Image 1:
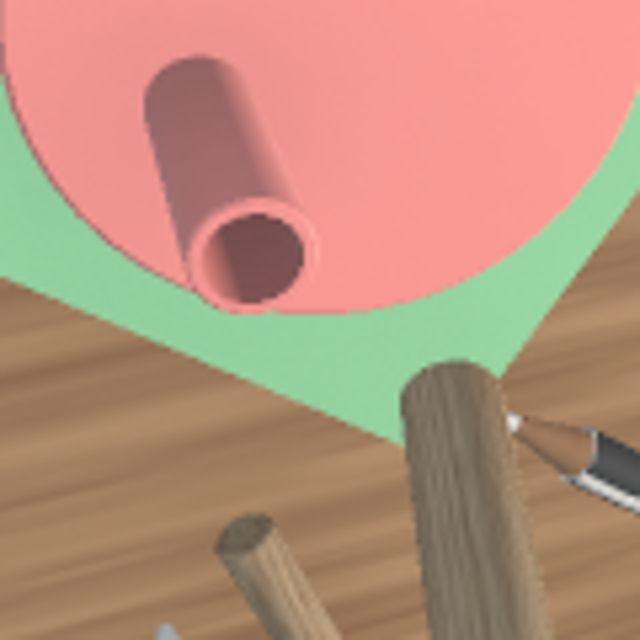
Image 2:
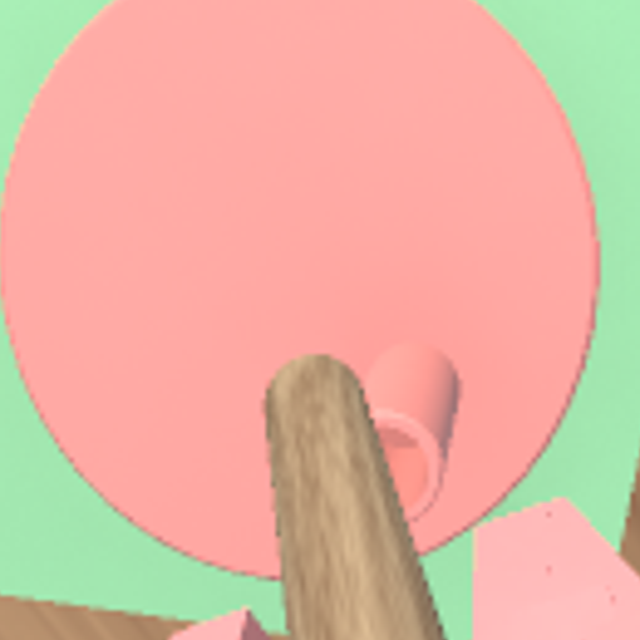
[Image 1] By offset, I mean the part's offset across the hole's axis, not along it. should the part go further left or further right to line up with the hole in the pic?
further left
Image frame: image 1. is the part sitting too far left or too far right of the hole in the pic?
too far right
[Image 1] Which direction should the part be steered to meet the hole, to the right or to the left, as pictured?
It should be steered to the left.
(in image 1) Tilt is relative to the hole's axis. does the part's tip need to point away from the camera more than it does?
yes
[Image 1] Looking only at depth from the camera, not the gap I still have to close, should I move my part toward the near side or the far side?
Toward the near side.
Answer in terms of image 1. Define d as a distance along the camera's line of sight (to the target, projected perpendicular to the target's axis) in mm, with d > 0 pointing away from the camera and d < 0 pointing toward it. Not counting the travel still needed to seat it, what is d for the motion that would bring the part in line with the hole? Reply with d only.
-6.3
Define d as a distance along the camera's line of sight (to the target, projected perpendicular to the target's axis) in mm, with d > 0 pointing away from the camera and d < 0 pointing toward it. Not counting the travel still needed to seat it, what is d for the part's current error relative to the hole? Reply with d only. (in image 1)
6.3
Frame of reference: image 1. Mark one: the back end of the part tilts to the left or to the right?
left
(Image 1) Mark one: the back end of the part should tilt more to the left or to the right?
right
